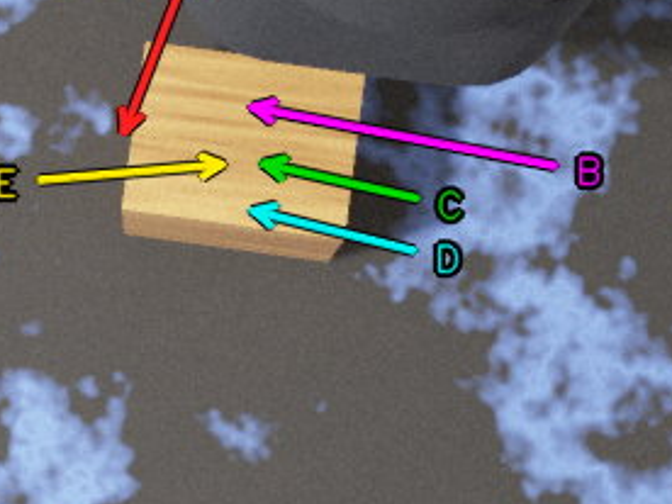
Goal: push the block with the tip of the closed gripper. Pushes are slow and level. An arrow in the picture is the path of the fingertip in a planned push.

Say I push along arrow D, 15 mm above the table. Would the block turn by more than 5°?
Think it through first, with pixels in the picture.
The push goes from (413, 250) to (253, 210).
In the picture, it goes mostly left.
The center of mass is at (240, 155).
The push's line passes below the center of mass.
Pushing left, below the center of mass, turns it clockwise.
Answer: Yes
